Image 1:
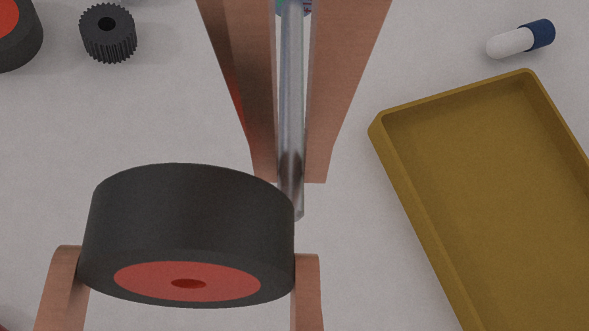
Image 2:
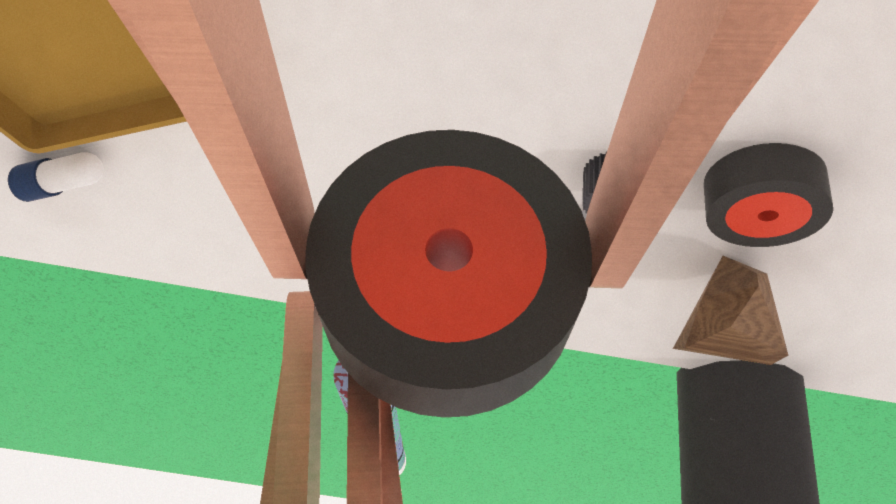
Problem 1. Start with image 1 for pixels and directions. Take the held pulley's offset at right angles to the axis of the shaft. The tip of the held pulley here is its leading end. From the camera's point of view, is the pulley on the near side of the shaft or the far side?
The near side.
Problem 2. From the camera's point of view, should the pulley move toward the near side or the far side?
Toward the far side.
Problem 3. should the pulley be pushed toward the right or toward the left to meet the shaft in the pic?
toward the right
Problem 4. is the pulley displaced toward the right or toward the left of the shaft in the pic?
toward the left
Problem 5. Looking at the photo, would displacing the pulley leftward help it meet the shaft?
No
